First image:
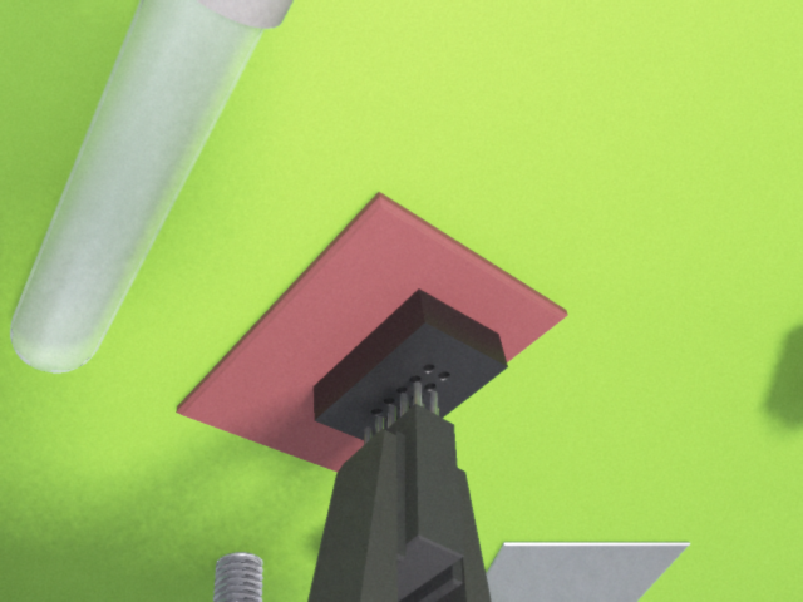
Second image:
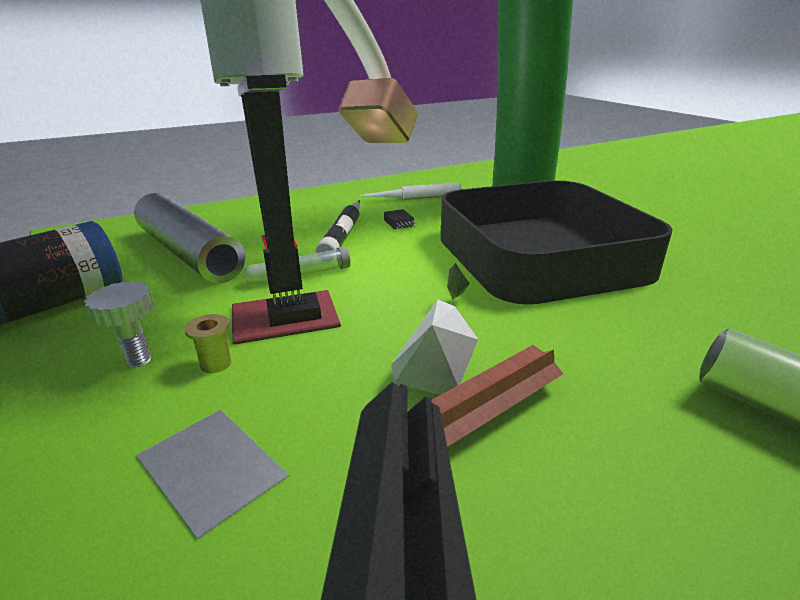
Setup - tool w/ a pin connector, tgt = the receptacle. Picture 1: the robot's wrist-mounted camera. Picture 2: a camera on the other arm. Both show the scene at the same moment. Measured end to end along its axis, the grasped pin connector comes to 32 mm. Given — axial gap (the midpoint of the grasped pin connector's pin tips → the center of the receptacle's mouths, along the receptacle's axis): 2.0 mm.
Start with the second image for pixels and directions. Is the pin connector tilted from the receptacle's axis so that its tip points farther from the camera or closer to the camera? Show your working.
If it were straight, the pin connector would be seen about 61° from end-on
It's seen about 69° from end-on
Its back end leans 69 - 61 = 8° farther from the camera, so its tip points closer to the camera
Final answer: closer
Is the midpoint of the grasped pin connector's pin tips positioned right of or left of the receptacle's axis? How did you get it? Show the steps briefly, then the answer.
Tip at (287, 300), receptacle at (292, 303)
Gap along the axis ≈ 2.0 mm
Pushed straight in, it lands at (287, 303)
Its miss has a component of 4.9 px left
Scale that way ≈ 1.73 px/mm
Offset = 4.9 / 1.73 = 2.8 mm
Final answer: left
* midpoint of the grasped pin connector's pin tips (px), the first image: (400, 412)
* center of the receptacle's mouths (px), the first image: (409, 394)
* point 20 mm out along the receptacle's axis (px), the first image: (424, 494)
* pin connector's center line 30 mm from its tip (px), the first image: (399, 567)
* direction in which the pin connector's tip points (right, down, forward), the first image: [0.00, -0.63, 0.78]
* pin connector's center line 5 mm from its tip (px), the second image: (286, 292)
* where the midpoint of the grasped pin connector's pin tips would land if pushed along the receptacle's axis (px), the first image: (398, 403)
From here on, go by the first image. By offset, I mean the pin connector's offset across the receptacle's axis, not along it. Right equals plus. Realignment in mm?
2.1 mm
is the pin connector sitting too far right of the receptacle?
no
